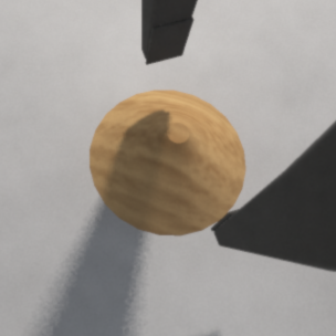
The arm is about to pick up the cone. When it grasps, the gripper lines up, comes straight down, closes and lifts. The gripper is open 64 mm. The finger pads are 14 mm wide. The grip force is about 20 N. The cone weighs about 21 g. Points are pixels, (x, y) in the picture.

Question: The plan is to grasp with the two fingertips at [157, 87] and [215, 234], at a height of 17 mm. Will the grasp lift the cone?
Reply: No.
